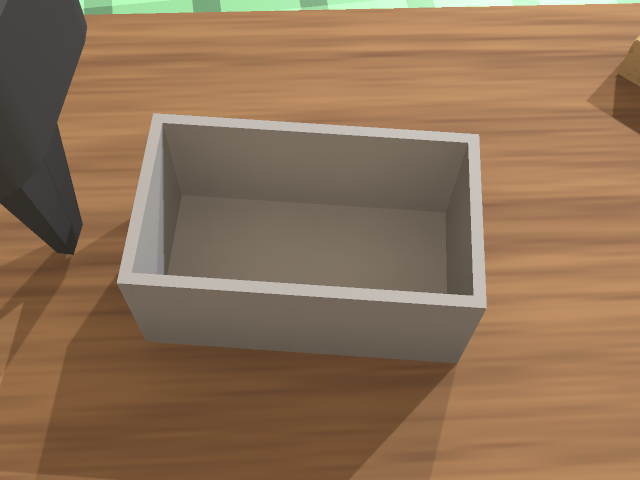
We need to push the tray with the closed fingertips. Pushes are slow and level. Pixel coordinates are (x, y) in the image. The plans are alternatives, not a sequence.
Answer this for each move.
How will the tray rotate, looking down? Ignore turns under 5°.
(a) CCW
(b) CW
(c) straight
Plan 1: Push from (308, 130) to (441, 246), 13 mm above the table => b
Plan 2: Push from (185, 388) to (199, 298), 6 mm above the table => b
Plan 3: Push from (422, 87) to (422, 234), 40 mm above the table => b
